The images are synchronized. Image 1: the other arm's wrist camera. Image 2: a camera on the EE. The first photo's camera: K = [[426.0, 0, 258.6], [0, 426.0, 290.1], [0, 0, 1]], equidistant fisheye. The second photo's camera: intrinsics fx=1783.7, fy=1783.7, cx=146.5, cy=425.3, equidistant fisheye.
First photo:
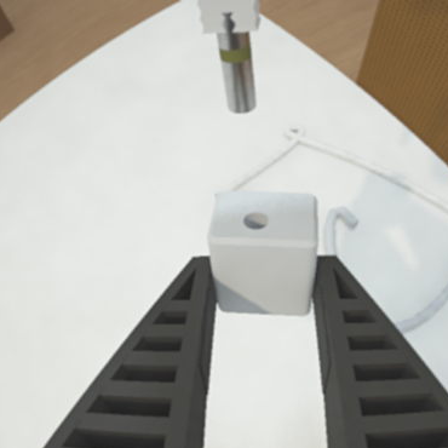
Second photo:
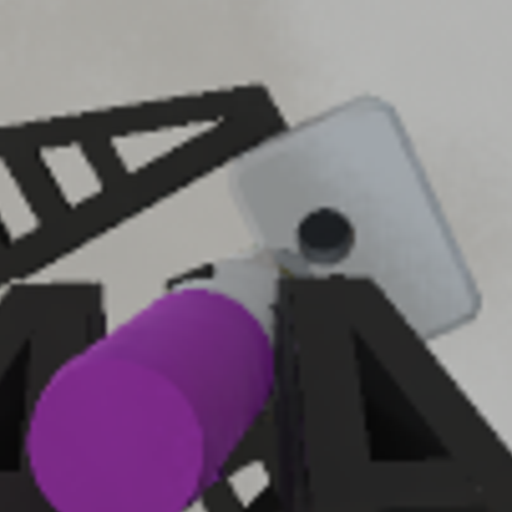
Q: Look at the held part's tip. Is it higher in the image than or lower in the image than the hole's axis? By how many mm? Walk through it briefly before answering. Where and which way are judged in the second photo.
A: Leading end at [283, 279], hole at [325, 237]
Gap along the axis ≈ 27.9 mm
Pushed straight in, it lands at [284, 242]
Its miss has a component of 5.9 px toward the bottom of the picture
Scale that way ≈ 10.93 px/mm
Offset = 5.9 / 10.93 = 0.5 mm
=> 0.5 mm lower

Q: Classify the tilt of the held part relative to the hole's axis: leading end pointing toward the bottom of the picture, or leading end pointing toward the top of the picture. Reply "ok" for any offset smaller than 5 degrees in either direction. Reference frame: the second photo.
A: ok

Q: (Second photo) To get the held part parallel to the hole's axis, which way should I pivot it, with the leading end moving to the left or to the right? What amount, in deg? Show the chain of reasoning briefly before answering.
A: Leading end at [283, 279]
50 mm back along its center line: [154, 409]
If it were straight, that would be at [278, 403]
The difference has a component of 124.2 px to the left
At about 20.8 px/mm, that's 124.2 / 20.8 = 6.0 mm
Its rear end leans asin(6.0 / 50) = 7° that way, so its leading end points to the right
=> 7 degrees left
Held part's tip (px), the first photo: [242, 106]
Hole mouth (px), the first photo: [256, 220]
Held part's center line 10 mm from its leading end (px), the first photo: [235, 50]
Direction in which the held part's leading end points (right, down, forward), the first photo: [0.08, 0.53, 0.84]
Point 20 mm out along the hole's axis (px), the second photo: [330, 261]
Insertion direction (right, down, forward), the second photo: [0.08, -0.20, 0.98]
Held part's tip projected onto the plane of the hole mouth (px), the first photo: [249, 232]
